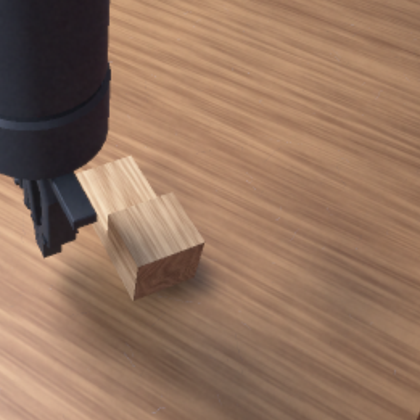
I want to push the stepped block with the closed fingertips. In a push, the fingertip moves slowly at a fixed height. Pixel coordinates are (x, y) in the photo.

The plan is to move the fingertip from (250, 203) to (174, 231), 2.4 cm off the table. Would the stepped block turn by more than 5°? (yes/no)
yes
